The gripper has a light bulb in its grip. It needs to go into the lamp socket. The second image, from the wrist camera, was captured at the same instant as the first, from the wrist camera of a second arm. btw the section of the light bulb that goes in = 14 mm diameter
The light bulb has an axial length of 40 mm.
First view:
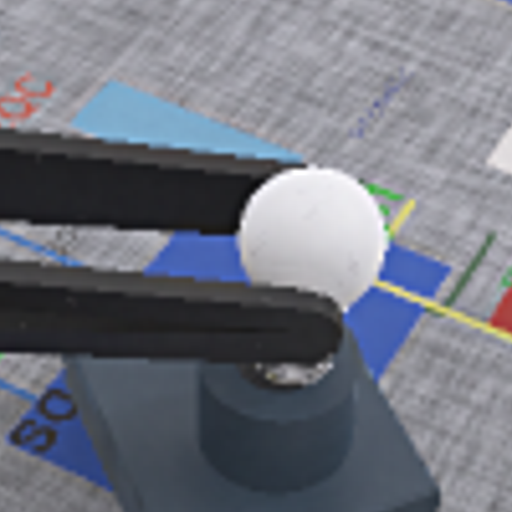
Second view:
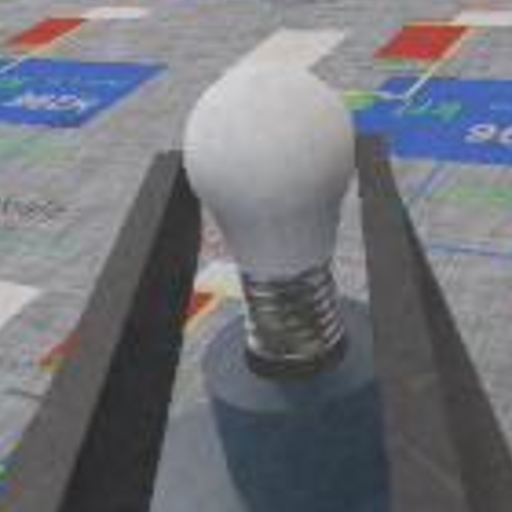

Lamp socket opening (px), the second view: (296, 348)
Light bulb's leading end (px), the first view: (290, 354)

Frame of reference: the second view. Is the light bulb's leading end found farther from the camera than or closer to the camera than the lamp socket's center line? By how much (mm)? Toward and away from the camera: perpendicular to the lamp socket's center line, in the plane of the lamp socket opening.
Farther, 2 mm
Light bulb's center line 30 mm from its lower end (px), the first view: (313, 235)
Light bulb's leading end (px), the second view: (295, 337)
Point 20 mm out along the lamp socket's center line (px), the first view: (285, 274)
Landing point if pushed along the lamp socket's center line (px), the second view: (296, 340)
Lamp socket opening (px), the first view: (279, 356)
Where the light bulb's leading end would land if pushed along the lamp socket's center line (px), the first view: (290, 357)
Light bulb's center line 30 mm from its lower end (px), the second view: (269, 141)
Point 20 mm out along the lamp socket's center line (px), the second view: (271, 227)

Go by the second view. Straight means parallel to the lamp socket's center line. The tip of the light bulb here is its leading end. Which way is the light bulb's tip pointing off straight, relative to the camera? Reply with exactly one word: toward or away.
toward

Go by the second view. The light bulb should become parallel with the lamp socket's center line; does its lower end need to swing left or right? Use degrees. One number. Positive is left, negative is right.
-3.4

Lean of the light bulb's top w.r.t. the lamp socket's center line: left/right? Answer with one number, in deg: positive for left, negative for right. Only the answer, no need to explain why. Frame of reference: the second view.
-3.4
